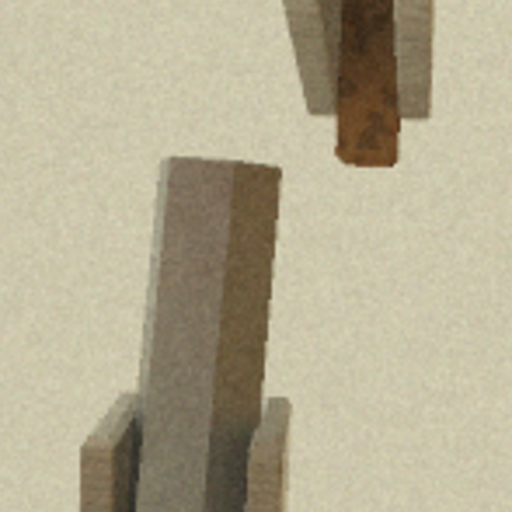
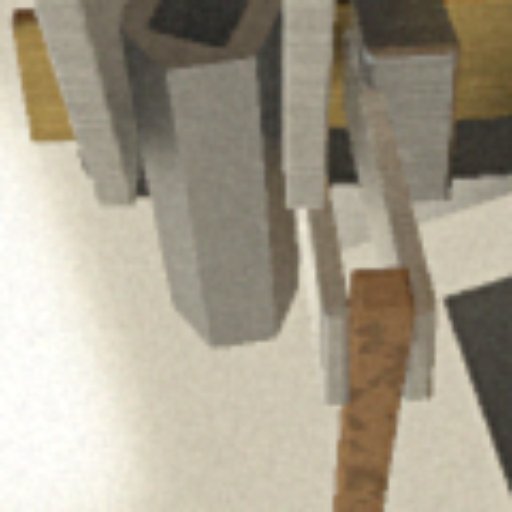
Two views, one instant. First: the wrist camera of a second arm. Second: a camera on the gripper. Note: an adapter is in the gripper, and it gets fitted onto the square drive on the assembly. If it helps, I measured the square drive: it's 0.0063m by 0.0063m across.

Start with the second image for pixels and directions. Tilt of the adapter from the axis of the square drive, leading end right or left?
Right
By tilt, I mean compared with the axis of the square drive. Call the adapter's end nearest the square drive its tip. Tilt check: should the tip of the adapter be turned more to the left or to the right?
left
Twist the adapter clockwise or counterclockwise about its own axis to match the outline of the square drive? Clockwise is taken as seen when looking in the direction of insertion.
Counterclockwise
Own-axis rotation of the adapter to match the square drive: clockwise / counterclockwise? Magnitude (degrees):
Counterclockwise, 24 degrees
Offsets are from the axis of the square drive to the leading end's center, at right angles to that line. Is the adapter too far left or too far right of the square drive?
left
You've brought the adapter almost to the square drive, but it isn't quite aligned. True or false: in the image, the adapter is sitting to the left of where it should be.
True
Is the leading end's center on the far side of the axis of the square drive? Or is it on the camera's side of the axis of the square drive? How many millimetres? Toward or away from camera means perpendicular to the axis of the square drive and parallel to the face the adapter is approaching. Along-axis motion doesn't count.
Camera's side, 2 mm
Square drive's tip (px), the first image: (366, 165)
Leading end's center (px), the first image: (220, 162)
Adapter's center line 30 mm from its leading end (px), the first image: (193, 450)
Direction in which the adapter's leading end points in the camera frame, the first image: [0.08, -0.99, 0.10]
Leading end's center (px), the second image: (236, 297)
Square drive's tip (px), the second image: (383, 289)
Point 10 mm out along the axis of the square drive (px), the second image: (389, 235)
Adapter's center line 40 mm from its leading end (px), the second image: (203, 32)
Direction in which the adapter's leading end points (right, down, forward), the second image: [0.05, 0.58, 0.81]
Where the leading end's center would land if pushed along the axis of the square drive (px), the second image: (236, 299)
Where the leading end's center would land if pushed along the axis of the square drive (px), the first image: (220, 159)
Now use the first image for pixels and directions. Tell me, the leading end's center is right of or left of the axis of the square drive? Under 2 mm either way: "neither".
Left
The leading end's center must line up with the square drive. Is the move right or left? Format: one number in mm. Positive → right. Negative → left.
15
